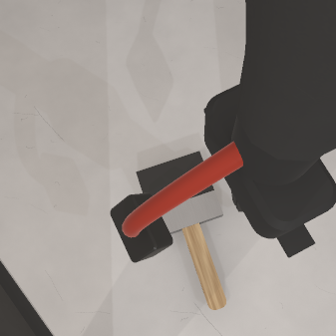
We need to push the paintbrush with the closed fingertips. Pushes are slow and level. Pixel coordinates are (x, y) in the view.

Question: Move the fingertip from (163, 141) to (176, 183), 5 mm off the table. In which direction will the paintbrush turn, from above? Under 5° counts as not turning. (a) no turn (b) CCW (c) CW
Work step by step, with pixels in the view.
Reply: In the view, it goes mostly down.
The center of mass is at (186, 215).
The push's line passes through the center of mass.
Pushing down, through the center of mass, slides it with almost no turn.
Answer: a
